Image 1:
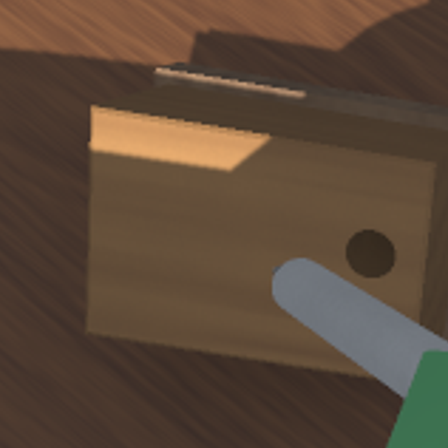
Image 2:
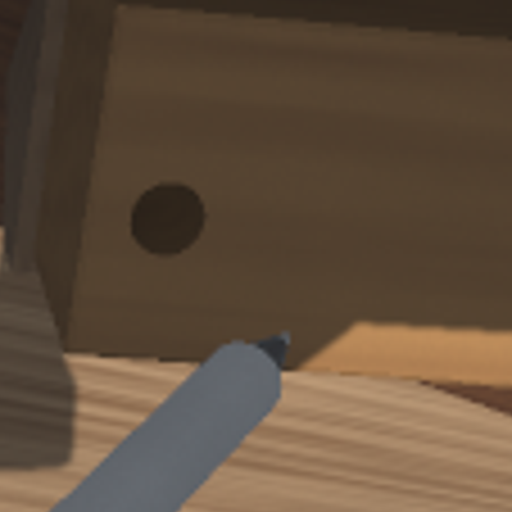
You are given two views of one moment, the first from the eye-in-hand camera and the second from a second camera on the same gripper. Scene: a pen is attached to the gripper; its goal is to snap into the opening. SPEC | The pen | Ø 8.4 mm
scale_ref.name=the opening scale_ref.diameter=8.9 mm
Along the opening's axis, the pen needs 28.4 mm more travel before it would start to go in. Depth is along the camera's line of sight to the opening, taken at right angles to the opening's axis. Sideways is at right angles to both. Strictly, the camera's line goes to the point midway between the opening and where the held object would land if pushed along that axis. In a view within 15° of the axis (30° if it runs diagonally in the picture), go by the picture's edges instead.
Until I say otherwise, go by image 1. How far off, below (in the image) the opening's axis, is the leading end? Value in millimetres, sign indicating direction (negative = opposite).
-4.2
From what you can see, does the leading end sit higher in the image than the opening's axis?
Yes
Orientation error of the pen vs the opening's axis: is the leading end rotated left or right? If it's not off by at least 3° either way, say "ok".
Left
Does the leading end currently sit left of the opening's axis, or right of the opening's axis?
Left
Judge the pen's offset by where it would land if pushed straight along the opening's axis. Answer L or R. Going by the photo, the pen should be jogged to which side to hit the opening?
R
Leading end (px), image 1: (275, 269)
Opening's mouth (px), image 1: (370, 254)
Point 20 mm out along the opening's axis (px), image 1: (343, 282)
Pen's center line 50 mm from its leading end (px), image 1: (391, 346)
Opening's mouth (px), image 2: (167, 219)
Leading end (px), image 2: (287, 336)
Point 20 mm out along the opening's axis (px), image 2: (197, 278)
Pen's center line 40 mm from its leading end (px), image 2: (134, 492)
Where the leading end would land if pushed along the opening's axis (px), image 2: (236, 248)
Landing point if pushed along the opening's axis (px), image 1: (322, 230)
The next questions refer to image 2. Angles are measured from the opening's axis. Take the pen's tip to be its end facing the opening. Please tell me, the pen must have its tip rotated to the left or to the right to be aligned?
To the left.
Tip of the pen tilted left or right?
Right
